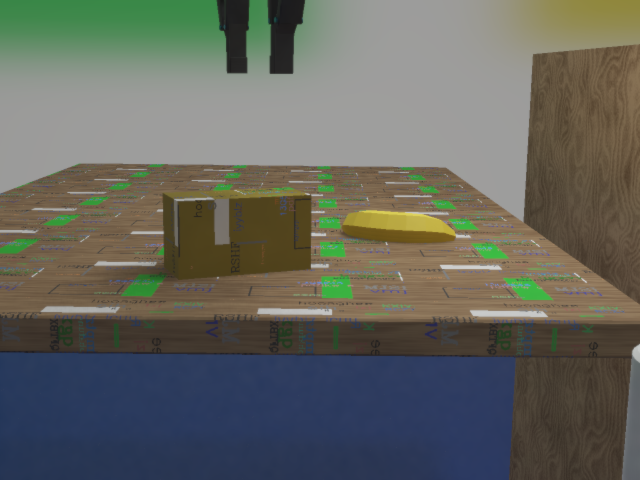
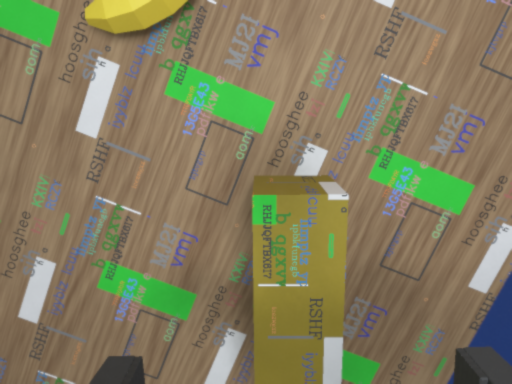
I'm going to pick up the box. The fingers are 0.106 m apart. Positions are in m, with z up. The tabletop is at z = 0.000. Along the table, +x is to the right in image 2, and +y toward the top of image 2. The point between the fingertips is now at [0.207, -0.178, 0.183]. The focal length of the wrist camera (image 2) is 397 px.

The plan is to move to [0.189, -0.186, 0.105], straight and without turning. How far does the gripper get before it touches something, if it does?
All the way

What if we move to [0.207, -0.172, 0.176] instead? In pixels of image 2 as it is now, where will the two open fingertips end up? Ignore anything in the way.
[150, 351] and [445, 343]

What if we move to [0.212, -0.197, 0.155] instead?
[178, 375] and [429, 369]
